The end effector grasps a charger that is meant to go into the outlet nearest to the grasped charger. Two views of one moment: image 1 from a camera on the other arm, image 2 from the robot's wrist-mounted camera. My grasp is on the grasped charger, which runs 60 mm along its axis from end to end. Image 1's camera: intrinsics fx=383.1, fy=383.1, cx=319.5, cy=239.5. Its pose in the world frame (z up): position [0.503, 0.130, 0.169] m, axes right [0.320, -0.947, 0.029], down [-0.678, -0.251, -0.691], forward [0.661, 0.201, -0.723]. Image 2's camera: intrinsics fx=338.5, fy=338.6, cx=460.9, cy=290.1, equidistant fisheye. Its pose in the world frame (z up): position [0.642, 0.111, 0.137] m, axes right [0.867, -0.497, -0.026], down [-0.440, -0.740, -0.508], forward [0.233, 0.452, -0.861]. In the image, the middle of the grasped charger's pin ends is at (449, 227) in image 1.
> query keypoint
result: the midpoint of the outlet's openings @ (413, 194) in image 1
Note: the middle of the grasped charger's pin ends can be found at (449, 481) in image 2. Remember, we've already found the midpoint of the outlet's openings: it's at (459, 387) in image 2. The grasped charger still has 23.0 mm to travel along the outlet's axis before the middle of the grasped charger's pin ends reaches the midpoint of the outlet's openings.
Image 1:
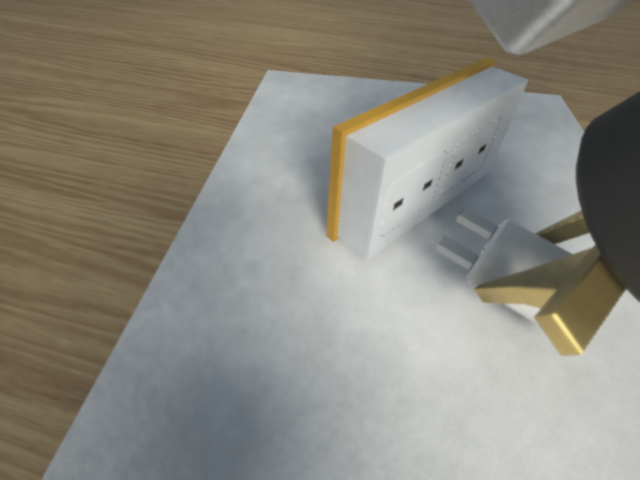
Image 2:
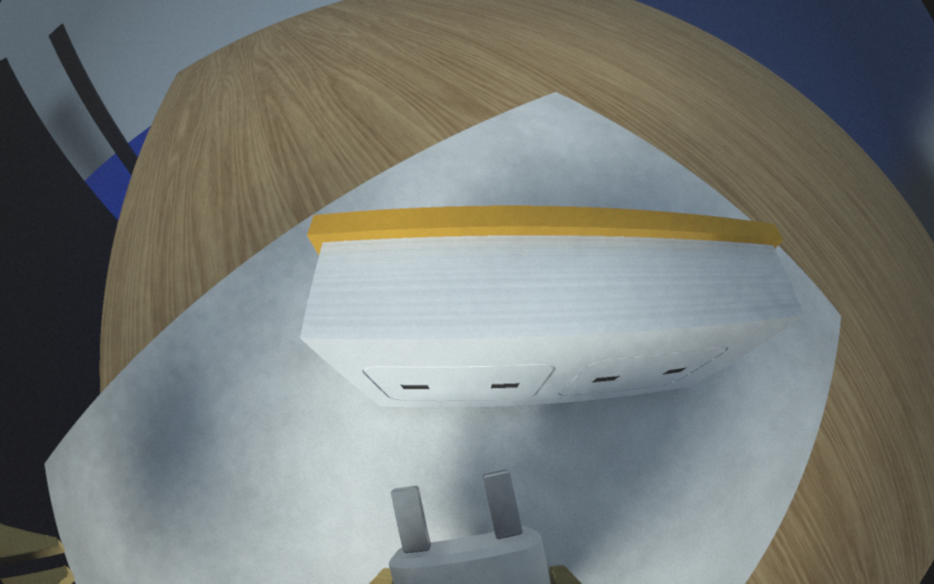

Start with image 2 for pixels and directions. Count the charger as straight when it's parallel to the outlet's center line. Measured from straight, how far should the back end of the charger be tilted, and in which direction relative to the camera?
5.6°, toward the camera
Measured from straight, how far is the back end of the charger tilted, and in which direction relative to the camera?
5.6°, away from the camera
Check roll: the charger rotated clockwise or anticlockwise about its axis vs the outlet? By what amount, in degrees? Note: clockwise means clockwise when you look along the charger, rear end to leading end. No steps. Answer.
0.3° anticlockwise
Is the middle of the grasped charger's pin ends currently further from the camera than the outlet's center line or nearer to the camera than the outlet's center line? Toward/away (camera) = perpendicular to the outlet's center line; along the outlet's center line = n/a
Further
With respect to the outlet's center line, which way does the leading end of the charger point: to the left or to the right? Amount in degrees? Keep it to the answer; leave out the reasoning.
10.6° left
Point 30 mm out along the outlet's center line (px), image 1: (468, 228)
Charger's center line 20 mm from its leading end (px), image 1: (491, 251)
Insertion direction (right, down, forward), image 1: [-0.67, -0.55, 0.50]
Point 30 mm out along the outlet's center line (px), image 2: (460, 510)
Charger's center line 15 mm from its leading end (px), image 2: (461, 538)
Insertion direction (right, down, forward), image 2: [-0.01, -0.86, 0.51]
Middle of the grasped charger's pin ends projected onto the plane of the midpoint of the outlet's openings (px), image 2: (449, 389)
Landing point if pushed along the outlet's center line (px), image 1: (408, 201)
